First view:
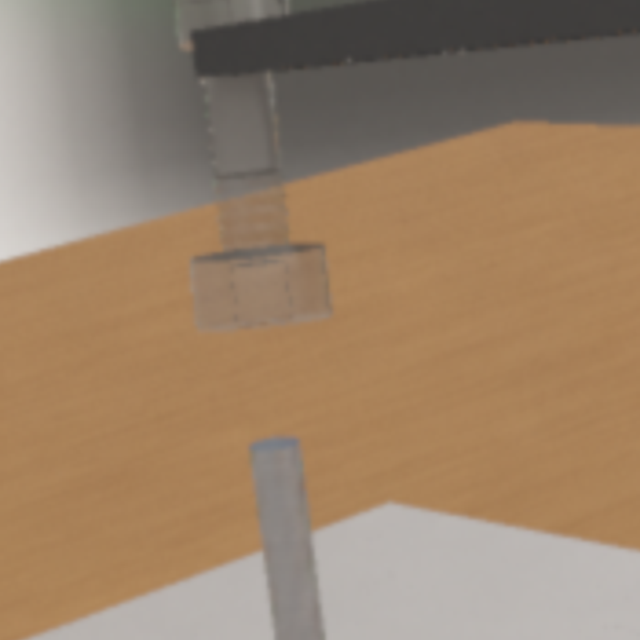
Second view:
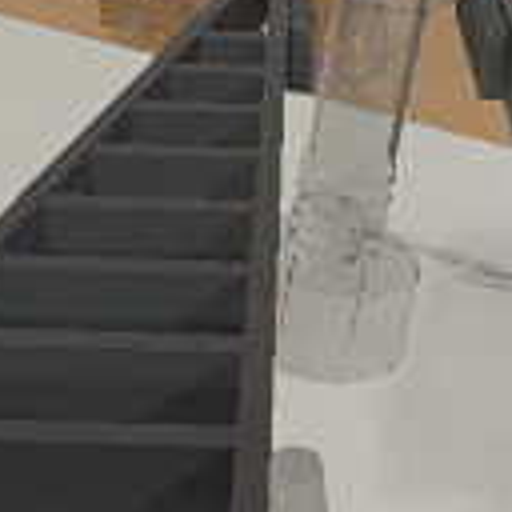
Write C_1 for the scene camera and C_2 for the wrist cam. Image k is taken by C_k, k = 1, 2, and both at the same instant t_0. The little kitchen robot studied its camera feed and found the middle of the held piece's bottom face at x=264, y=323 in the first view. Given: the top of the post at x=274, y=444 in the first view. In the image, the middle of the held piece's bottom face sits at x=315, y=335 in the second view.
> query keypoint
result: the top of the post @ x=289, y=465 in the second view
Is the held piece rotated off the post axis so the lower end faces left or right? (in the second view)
Left

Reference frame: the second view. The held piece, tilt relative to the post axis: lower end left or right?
Left

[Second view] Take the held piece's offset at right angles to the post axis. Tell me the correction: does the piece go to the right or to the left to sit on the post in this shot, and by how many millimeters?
To the left, 4.3 millimeters

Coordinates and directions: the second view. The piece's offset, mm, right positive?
4.3 mm

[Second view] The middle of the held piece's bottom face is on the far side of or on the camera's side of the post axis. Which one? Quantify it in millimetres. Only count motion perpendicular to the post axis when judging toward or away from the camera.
0.5 mm to the camera's side
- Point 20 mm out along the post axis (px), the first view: x=256, y=304
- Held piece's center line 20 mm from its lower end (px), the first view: x=248, y=180
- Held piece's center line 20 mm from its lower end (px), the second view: x=349, y=164
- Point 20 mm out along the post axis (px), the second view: x=271, y=306
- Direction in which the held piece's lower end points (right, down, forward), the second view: [-0.18, 0.93, 0.32]
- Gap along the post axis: 16.2 mm
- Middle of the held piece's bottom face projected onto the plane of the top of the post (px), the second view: x=328, y=463
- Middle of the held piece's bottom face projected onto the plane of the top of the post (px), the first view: x=279, y=435

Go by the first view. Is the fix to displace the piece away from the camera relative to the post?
No
